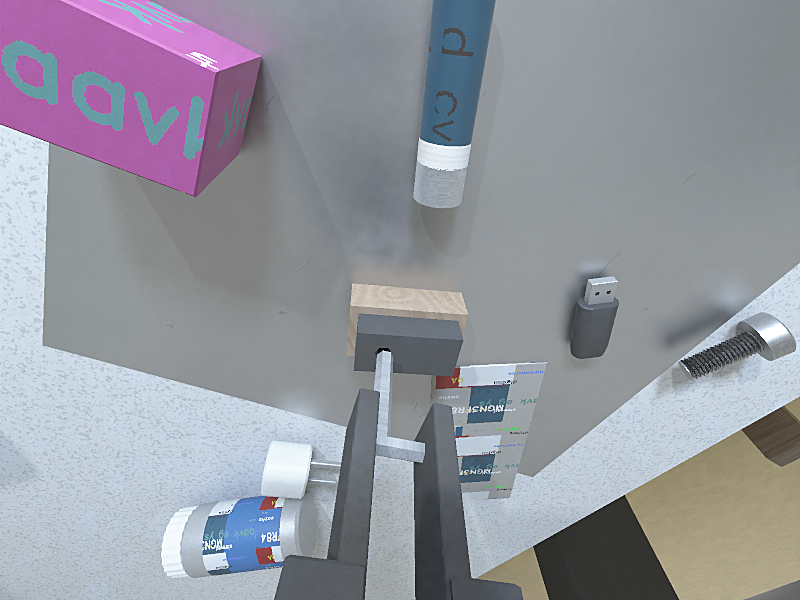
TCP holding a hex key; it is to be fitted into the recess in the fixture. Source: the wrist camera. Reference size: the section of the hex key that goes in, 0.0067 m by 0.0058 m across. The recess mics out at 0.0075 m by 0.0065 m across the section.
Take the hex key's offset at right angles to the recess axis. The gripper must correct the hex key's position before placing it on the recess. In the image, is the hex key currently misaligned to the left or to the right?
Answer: To the right

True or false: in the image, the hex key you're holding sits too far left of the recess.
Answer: False

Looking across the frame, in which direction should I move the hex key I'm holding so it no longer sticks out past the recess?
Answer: To the left.

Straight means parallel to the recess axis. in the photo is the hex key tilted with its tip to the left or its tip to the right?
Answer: right

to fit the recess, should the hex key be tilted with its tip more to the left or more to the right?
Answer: left

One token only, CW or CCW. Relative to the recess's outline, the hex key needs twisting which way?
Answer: CCW

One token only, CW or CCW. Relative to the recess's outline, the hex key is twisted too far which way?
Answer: CW

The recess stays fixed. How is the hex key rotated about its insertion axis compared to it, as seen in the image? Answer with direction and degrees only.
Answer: clockwise 8 degrees

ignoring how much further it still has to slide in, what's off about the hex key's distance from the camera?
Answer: it's too close

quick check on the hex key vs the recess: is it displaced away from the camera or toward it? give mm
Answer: toward the camera, 5 mm
